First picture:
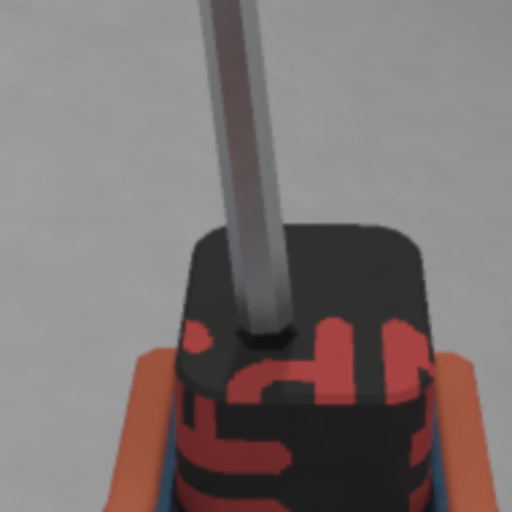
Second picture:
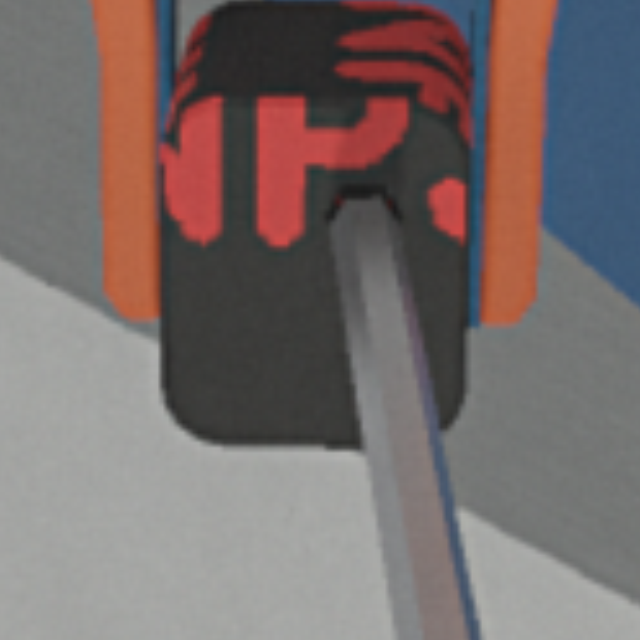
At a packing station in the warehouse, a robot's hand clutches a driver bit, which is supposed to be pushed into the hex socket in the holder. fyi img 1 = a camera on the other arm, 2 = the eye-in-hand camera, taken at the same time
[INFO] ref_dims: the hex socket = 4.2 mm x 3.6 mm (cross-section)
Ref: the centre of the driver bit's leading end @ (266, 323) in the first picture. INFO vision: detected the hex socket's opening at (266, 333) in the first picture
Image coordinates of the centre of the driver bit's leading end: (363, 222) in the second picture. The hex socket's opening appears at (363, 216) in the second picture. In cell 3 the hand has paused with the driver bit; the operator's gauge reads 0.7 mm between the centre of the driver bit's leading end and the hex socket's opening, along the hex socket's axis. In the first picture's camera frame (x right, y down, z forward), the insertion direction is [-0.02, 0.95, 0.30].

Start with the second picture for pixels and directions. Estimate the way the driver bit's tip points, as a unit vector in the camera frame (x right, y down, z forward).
[-0.16, -0.38, 0.91]
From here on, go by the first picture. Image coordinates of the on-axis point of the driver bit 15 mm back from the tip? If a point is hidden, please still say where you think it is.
(242, 124)
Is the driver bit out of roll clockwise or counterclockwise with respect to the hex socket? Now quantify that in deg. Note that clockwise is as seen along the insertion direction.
0°
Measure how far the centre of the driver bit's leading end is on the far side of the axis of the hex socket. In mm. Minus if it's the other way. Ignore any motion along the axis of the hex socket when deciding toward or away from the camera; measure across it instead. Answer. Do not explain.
0.1
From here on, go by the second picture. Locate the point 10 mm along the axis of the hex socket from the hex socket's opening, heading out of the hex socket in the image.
(358, 295)
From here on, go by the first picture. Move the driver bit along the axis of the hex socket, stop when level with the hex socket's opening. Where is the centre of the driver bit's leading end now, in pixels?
(266, 332)
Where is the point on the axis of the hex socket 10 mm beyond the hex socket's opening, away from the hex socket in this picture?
(267, 206)
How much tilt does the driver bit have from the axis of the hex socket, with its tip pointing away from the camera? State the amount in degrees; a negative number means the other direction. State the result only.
-5
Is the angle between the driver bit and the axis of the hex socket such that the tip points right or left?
right
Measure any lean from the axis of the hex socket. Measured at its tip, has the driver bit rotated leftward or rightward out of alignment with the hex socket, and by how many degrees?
Rightward, 7°
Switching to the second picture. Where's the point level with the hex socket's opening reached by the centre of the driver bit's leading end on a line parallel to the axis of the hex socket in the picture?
(363, 217)
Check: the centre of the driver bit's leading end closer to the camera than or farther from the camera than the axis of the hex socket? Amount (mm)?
0.1 mm farther
